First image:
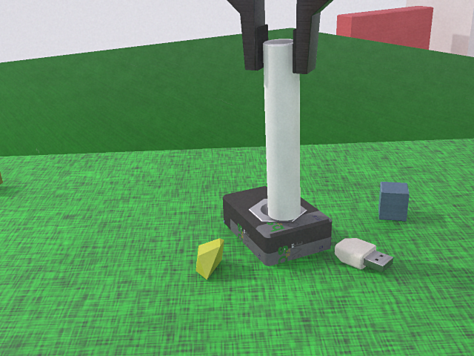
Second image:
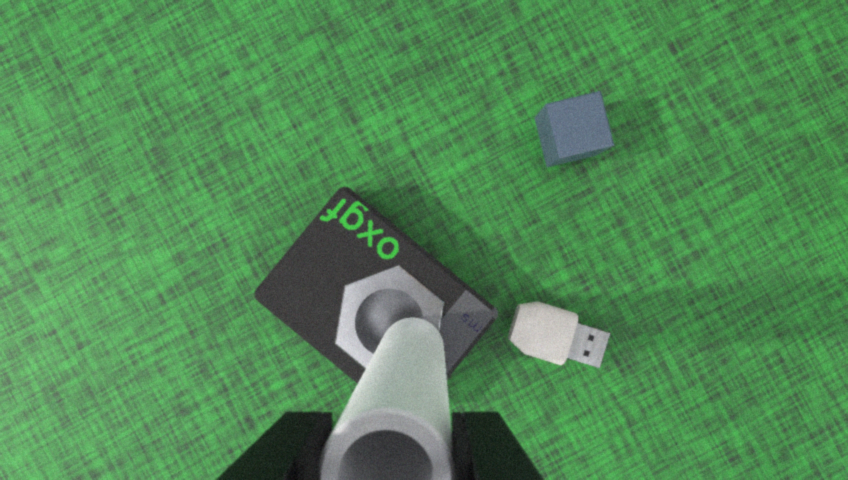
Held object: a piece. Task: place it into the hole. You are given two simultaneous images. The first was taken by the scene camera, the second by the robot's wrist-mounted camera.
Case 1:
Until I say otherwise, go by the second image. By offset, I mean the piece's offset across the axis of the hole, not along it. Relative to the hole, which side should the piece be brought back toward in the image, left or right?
Left

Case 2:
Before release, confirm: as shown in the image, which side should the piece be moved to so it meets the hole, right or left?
Left

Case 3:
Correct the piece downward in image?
No
